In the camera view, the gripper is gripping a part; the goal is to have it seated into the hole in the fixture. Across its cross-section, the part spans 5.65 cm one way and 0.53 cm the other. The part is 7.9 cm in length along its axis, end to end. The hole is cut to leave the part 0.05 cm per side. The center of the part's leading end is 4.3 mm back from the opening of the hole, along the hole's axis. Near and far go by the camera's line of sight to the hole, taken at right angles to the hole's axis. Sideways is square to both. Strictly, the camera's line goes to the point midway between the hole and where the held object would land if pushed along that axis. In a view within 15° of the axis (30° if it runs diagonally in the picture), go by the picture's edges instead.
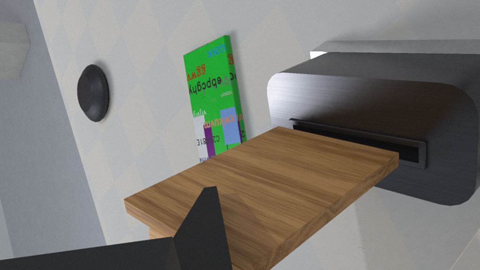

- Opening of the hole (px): (348, 141)
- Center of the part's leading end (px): (331, 143)
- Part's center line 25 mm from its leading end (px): (293, 166)
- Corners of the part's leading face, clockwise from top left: (278, 125), (399, 152), (398, 165), (279, 136)
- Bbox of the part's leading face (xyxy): [278, 125, 399, 165]
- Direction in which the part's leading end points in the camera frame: [0.71, -0.32, 0.63]
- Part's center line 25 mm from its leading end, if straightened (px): (293, 169)
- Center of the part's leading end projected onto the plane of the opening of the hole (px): (337, 139)
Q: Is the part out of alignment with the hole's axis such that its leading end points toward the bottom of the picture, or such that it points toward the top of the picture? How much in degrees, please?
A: 2° down
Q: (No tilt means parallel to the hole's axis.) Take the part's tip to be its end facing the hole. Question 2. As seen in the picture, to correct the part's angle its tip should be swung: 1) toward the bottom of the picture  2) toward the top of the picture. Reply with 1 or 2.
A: 2
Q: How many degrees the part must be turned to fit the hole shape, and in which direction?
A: 2° counterclockwise
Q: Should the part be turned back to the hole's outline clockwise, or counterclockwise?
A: counterclockwise
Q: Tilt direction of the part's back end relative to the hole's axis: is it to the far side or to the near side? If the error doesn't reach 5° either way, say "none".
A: none
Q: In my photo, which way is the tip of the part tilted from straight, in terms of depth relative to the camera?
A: Away from the camera
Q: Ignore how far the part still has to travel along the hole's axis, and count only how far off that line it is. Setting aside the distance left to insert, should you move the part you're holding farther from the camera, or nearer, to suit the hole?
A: Nearer
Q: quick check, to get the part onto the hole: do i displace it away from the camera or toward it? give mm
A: toward the camera, 3.9 mm
